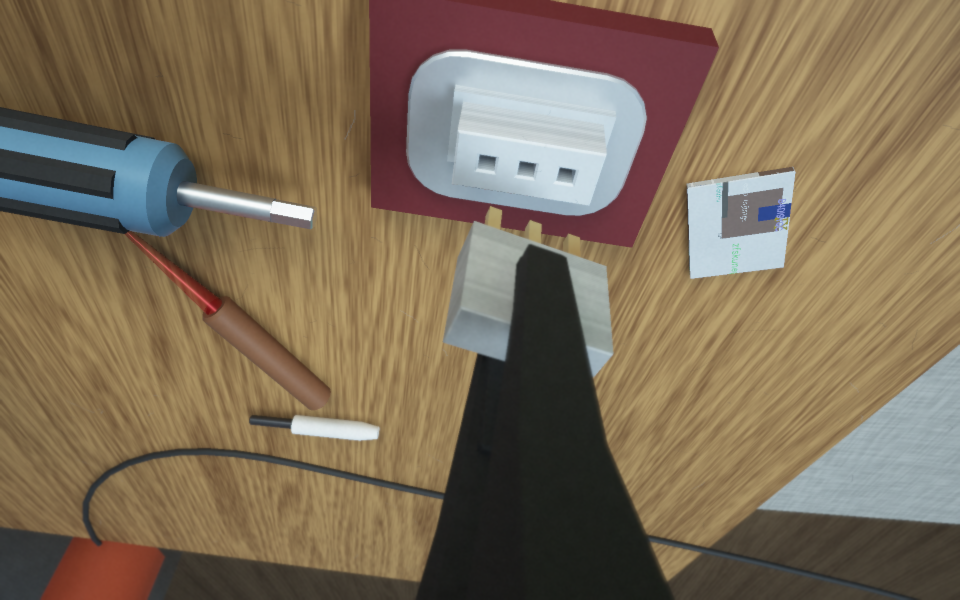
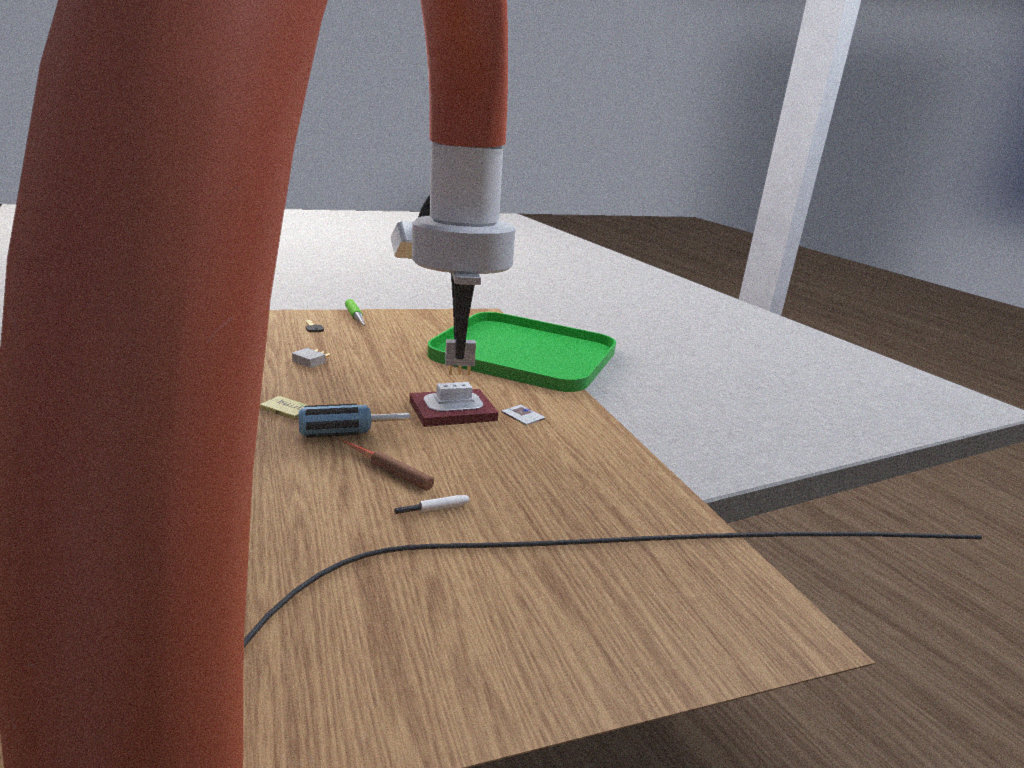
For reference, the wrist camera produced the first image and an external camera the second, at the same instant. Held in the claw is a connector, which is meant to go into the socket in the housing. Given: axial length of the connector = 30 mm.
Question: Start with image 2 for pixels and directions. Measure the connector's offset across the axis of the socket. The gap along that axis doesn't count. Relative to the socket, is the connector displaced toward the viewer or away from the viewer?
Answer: Toward the viewer
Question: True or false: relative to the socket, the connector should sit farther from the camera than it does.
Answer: True
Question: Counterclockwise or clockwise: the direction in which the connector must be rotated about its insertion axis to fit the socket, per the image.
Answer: counterclockwise
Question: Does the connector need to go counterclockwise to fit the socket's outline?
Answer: Yes
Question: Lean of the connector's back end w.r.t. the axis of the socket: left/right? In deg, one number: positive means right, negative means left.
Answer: -1
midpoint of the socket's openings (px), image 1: (526, 170)
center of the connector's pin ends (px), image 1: (533, 226)
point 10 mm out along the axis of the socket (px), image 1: (524, 202)
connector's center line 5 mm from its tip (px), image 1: (532, 243)
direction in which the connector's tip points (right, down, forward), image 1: [0.08, -0.71, 0.70]
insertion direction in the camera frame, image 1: [0.08, -0.74, 0.67]
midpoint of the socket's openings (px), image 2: (454, 385)
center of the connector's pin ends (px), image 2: (459, 374)
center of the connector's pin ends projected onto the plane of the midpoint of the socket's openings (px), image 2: (458, 387)
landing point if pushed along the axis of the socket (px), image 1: (534, 188)
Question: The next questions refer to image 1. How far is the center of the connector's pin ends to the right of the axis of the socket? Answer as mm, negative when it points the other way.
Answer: 1.8
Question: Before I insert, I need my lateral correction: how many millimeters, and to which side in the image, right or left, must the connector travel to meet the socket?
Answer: 1.8 mm, left
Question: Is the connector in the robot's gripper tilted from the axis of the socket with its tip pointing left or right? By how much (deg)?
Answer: 0 degrees
